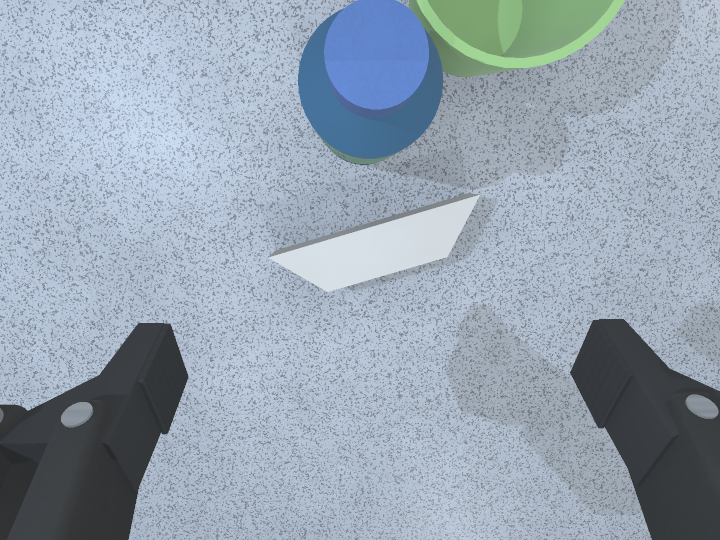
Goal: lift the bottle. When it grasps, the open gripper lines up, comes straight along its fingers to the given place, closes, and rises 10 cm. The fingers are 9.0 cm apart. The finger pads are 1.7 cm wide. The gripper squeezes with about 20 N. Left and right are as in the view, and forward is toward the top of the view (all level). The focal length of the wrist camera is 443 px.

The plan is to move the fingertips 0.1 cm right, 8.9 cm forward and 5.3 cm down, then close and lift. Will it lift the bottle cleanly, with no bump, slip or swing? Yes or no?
Yes

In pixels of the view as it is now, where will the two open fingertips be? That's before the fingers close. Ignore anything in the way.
(227, 3) and (525, 5)

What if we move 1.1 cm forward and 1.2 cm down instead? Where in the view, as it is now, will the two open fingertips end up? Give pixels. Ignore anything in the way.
(195, 289) and (560, 287)

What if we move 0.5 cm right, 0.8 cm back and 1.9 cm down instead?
(229, 350) and (560, 346)
